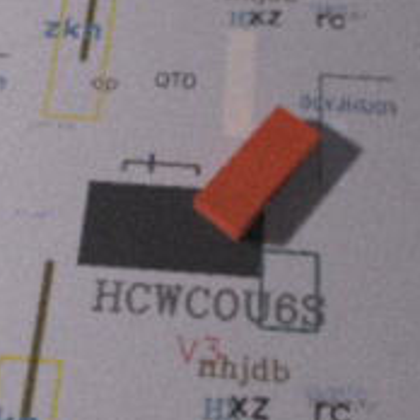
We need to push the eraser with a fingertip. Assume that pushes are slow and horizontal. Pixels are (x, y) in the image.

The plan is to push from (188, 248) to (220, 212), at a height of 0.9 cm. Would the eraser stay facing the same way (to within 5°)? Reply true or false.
true
